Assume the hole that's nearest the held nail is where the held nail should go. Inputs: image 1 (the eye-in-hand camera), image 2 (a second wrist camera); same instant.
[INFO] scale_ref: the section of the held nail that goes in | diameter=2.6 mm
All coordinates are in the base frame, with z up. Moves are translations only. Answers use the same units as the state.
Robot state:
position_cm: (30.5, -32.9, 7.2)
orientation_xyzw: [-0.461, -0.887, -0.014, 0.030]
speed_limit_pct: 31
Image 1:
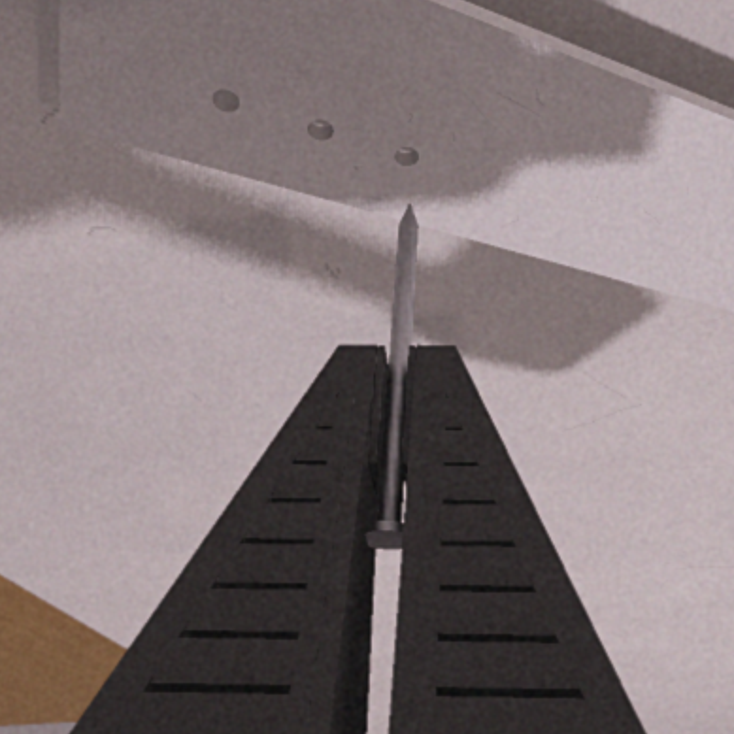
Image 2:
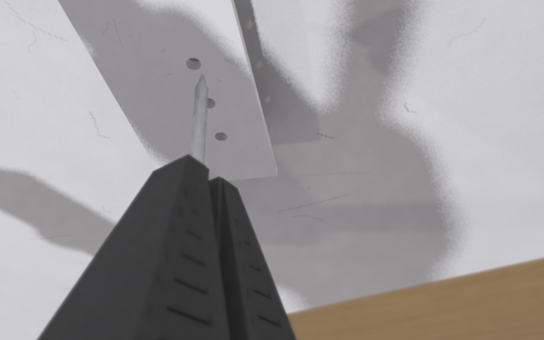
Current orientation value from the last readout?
[-0.461, -0.887, -0.014, 0.030]

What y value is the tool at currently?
-32.9 cm

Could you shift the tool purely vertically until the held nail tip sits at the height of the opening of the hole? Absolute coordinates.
(30.5, -32.9, 6.7)
